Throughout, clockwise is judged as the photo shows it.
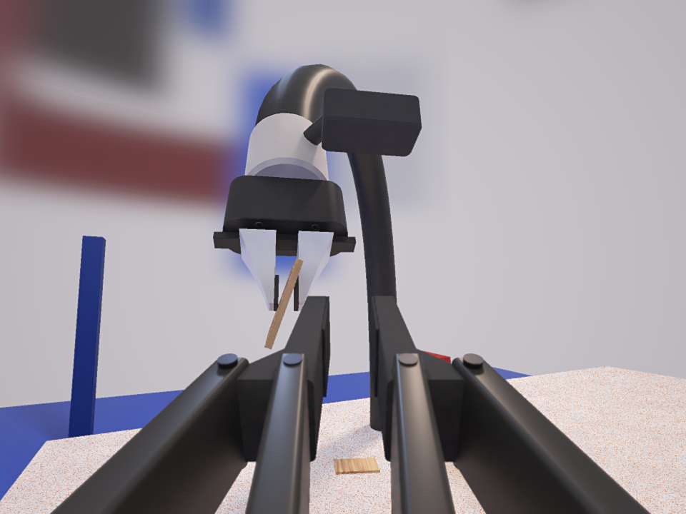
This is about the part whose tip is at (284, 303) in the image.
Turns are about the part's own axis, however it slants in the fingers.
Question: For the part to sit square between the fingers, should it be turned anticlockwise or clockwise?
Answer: anticlockwise
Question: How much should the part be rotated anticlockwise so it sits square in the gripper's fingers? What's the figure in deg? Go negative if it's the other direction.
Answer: 19
